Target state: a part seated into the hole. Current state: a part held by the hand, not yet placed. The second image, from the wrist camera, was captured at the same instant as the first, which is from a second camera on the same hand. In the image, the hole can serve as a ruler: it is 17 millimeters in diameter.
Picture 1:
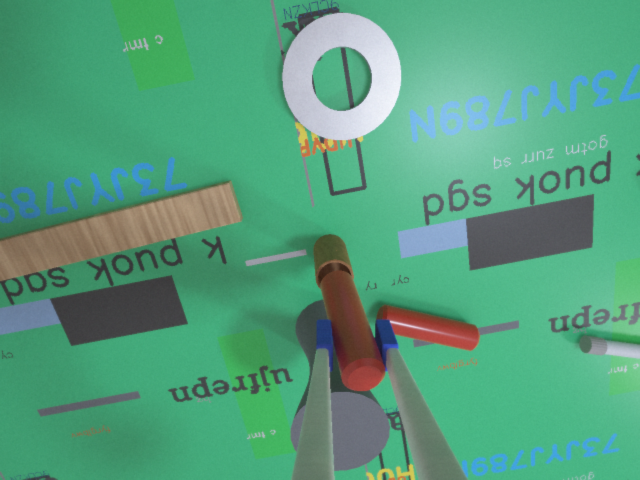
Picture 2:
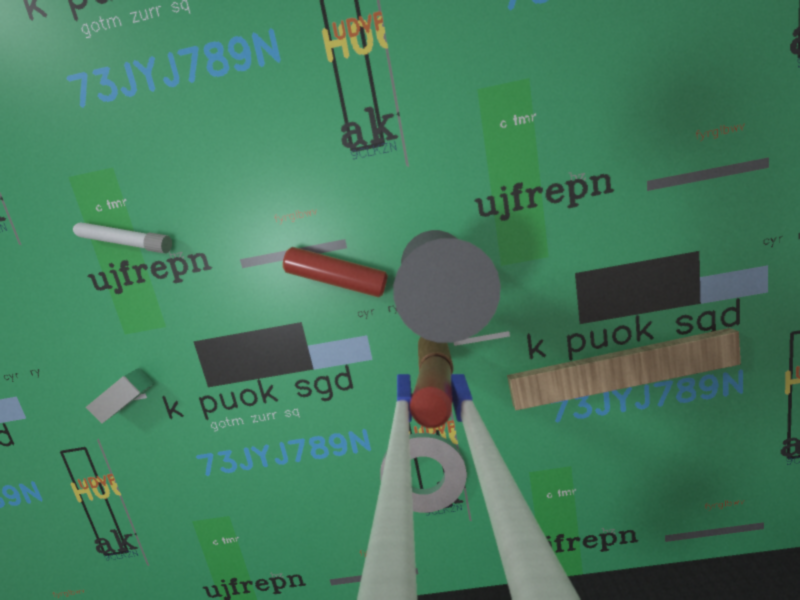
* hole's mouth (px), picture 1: [334, 277]
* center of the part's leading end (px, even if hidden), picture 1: [336, 282]
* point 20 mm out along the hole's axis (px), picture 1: [337, 295]
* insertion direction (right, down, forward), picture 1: [-0.04, -0.33, 0.94]
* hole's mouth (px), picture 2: [436, 368]
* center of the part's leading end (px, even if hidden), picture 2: [435, 370]
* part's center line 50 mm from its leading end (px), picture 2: [431, 399]
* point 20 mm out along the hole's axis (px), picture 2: [438, 384]
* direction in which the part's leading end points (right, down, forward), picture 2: [0.12, -0.06, 0.99]
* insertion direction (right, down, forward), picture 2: [0.03, -0.22, 0.97]
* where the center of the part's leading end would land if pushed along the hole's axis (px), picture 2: [435, 367]
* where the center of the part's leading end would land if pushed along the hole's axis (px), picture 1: [335, 279]
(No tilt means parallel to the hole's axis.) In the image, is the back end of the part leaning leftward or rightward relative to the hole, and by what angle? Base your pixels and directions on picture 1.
Rightward, 4°
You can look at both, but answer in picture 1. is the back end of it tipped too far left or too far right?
right
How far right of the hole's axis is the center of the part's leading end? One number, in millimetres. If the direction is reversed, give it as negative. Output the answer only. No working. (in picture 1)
+0.4
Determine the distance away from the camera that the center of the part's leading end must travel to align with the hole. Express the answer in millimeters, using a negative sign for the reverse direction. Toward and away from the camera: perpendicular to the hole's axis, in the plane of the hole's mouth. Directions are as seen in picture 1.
-0.8
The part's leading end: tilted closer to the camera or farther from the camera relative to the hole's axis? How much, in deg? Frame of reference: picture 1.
closer, 10°
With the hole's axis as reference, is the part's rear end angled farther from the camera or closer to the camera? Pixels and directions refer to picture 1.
farther
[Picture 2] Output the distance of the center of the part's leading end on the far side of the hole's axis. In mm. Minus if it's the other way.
-0.8
